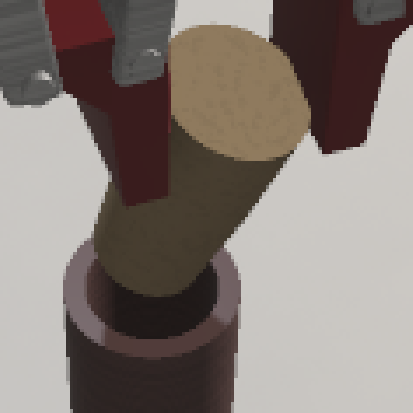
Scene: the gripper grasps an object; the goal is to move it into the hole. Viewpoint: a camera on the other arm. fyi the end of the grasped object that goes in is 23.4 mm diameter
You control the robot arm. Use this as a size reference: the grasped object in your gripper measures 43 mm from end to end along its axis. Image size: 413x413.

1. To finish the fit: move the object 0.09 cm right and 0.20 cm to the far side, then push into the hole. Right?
No. Swing the object's back end 18° left and 7° to the far side, pivoting on its leading end. Then make that move, and push it straight in.
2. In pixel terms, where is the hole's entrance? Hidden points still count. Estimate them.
(152, 286)
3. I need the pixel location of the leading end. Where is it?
(147, 247)
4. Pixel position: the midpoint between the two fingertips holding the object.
(220, 122)
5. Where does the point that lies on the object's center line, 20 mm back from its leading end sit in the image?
(186, 179)
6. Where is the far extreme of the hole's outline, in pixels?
(152, 235)
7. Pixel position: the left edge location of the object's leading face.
(93, 236)
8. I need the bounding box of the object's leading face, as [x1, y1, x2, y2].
[93, 199, 200, 296]
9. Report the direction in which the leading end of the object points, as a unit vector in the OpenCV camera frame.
[-0.33, 0.35, 0.87]
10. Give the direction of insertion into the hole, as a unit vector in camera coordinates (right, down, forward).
[-0.02, 0.48, 0.88]
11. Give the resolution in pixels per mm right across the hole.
5.6
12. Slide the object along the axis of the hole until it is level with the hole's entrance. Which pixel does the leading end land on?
(147, 295)
